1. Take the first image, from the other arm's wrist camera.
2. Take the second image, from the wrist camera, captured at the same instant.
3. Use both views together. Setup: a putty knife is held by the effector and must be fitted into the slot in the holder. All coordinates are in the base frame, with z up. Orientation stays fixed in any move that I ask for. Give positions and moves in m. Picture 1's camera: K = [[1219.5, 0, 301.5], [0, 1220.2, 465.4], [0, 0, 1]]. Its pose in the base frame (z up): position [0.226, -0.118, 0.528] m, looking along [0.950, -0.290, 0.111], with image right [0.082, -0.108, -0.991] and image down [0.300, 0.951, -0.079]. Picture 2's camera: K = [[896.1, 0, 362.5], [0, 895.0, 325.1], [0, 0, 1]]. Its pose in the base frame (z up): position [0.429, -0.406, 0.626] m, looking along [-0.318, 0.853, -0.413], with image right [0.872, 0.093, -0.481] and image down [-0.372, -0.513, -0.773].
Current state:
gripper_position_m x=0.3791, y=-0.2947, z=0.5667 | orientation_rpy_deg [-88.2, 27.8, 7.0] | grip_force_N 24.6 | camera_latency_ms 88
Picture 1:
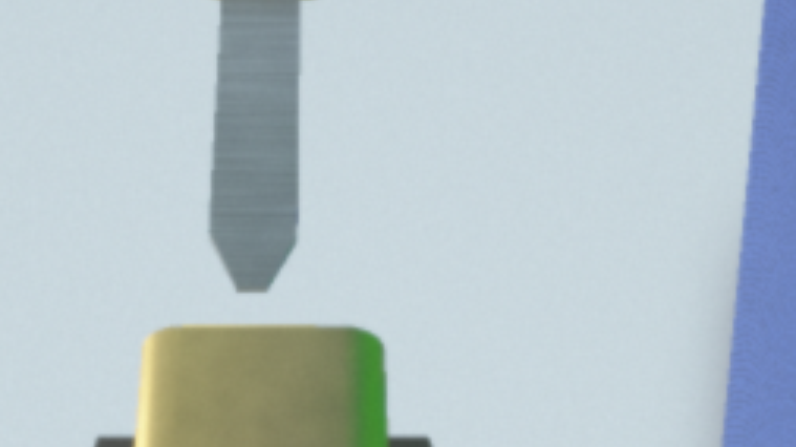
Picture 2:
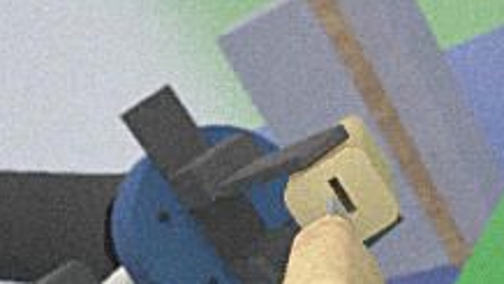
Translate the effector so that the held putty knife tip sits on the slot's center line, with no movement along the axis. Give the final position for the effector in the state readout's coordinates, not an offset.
x=0.3791, y=-0.2947, z=0.5667

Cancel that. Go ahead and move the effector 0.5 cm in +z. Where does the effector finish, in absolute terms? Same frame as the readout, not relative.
x=0.3791, y=-0.2947, z=0.5717
